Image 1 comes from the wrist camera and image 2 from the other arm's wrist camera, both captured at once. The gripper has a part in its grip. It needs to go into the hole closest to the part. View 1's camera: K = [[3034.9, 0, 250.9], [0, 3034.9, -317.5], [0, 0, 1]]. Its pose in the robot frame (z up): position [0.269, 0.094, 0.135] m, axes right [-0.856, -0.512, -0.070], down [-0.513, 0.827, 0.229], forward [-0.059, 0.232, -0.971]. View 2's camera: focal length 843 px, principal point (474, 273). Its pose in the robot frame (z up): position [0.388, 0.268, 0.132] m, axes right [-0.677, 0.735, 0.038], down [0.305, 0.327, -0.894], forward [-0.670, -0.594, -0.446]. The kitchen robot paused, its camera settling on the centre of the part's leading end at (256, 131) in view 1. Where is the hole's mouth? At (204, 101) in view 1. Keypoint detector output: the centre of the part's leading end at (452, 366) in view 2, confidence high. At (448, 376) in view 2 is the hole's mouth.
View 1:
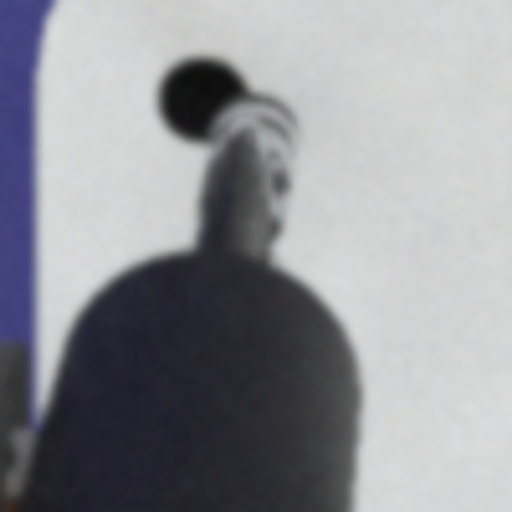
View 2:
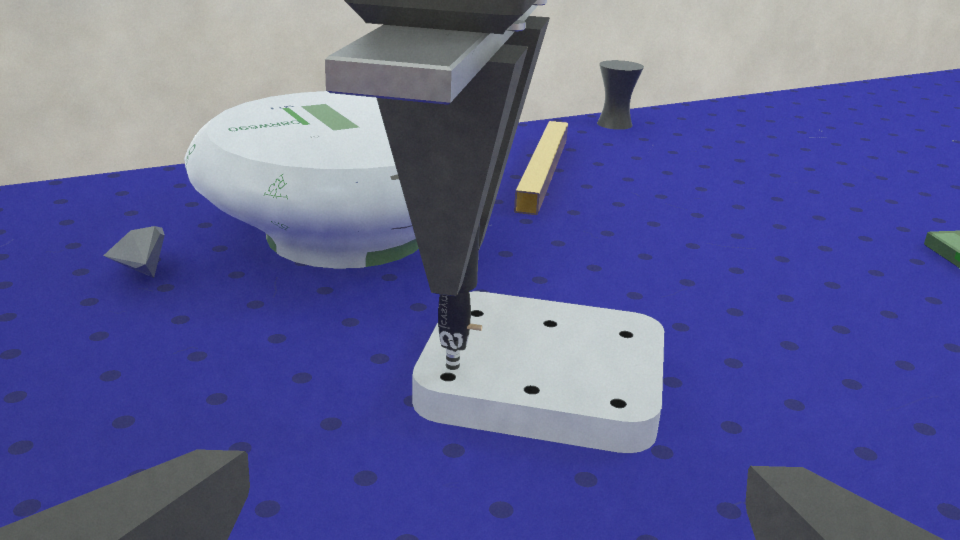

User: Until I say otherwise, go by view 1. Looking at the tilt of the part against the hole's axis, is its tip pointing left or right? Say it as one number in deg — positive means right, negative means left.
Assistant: 0
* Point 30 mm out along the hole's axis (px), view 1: (129, 417)
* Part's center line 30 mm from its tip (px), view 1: (195, 462)
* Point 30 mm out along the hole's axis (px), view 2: (450, 274)
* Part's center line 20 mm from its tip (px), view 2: (454, 299)
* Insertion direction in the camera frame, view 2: [-0.04, 0.89, 0.45]
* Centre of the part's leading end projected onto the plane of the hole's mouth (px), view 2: (452, 372)
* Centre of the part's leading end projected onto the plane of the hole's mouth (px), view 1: (259, 116)
